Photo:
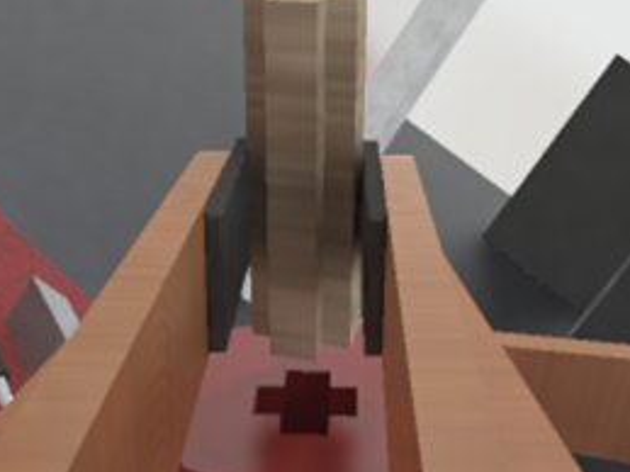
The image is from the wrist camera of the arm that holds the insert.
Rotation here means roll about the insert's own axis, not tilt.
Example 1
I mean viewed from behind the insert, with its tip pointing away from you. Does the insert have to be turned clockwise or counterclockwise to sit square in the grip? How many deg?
Counterclockwise, 12 deg
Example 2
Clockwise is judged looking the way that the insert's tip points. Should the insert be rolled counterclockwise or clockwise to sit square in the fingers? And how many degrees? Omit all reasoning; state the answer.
Counterclockwise, 12 deg
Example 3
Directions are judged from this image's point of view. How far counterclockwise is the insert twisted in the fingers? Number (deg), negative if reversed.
-12
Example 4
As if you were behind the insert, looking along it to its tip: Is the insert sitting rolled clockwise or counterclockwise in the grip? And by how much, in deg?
Clockwise, 12 deg
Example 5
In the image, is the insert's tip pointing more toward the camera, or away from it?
Away
